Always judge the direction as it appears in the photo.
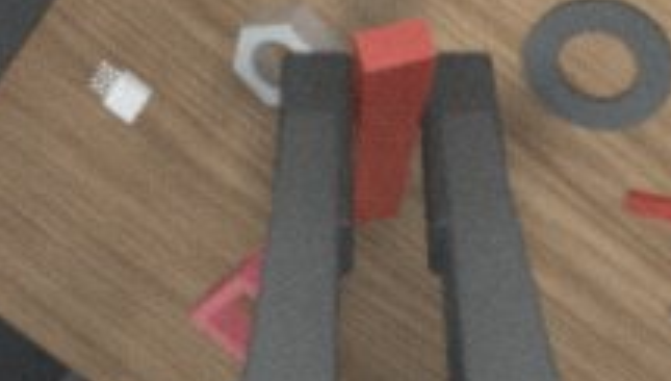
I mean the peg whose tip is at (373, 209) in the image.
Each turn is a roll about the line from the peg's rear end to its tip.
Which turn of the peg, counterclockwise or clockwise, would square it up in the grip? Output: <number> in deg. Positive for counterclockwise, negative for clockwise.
-14
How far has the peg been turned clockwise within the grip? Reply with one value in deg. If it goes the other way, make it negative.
-14
